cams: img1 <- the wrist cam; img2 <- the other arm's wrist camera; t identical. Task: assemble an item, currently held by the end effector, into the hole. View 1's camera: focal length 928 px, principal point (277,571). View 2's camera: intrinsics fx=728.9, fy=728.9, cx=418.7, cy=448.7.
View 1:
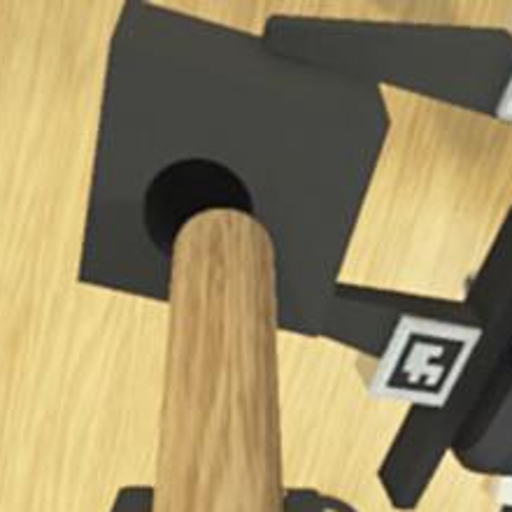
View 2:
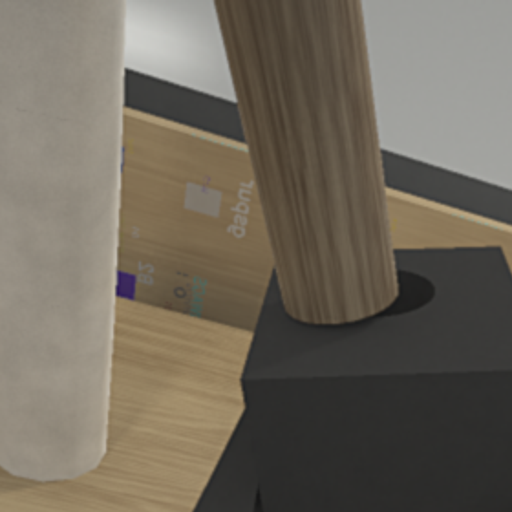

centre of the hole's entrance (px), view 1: (198,215)
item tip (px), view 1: (223,255)
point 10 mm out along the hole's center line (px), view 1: (195,247)
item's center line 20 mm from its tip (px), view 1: (222,339)
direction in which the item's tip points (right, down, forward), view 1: [-0.03, -0.76, 0.65]
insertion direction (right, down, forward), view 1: [-0.02, -0.70, 0.72]
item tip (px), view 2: (341,296)
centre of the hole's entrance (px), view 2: (375,291)
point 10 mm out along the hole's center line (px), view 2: (371,214)
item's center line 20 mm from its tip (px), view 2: (310,126)
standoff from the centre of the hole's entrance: 1.5 mm
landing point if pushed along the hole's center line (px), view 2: (342,307)
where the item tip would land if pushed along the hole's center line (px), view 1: (224,251)
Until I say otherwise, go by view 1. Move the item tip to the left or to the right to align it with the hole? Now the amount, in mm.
4.0 mm left
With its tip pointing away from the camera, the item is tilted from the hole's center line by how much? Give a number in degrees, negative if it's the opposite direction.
-5
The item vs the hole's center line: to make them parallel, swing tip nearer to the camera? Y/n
no
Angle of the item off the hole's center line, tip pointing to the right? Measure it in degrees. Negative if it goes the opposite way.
-1
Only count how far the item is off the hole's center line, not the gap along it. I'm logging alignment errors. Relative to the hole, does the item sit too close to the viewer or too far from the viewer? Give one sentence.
It sits too far from the viewer.
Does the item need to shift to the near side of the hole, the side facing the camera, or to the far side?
near
